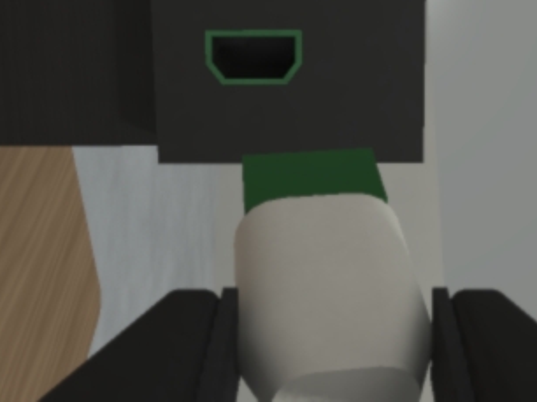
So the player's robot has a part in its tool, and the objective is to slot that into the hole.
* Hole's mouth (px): (253, 57)
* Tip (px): (307, 178)
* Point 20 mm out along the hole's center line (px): (242, 86)
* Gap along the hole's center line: 62.5 mm
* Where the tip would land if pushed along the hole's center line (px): (317, 52)
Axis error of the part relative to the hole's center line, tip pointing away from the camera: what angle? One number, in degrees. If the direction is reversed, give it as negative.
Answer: -9
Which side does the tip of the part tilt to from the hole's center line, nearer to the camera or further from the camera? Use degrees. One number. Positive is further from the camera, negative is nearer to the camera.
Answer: -9
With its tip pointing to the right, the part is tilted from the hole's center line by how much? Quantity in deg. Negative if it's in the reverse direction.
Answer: -10
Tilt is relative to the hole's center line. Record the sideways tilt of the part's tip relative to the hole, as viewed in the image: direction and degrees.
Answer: Left, 10°
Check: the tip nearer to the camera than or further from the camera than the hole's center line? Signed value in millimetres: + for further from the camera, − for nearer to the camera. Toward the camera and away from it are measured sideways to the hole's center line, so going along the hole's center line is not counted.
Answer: -3.8
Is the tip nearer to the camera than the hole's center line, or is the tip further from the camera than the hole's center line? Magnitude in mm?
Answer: Nearer, 3.8 mm
